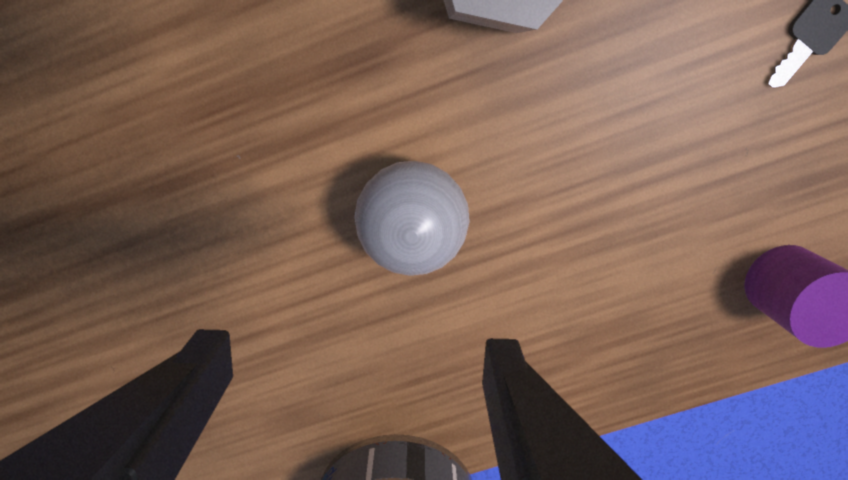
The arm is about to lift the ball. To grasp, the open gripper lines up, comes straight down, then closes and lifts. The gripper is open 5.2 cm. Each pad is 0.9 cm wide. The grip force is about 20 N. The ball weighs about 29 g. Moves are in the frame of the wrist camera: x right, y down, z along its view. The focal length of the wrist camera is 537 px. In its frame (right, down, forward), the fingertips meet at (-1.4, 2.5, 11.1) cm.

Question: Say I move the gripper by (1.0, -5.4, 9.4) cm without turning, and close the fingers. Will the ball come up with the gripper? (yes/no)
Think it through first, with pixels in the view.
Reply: Open fingertips: (347, 160) and (483, 165)
Their height above the table: 2.4 cm
Way in: clear.
The fingers overlap it by 1.1 cm from their tips.
They meet a corner or a slope.
That's too steep for friction to hold.
Answer: no
